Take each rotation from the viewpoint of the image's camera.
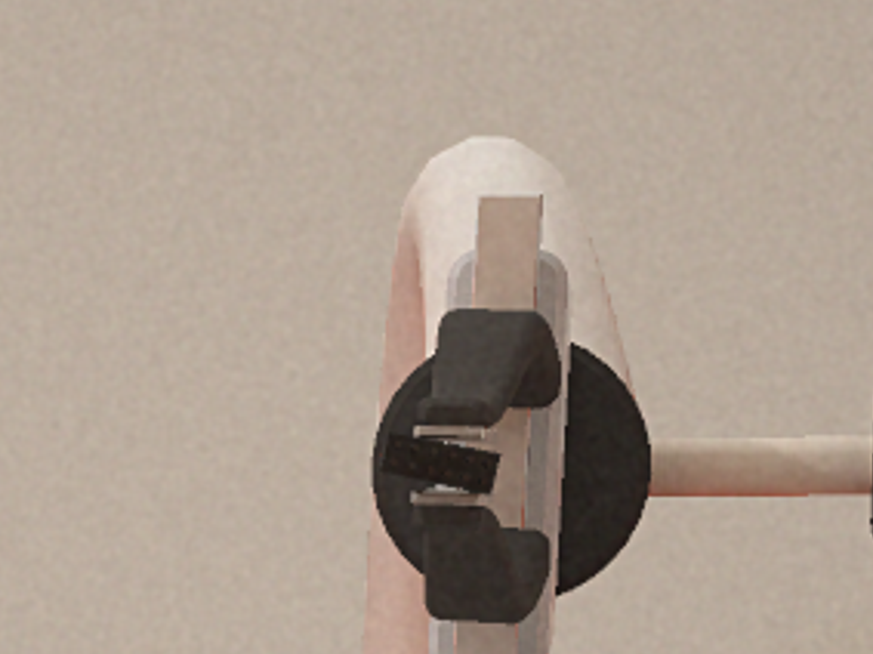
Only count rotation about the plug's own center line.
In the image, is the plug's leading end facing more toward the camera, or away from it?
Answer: toward

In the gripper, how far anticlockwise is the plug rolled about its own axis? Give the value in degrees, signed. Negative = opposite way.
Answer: -10

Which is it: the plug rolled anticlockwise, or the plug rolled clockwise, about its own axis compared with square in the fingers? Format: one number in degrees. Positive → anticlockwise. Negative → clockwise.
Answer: -10
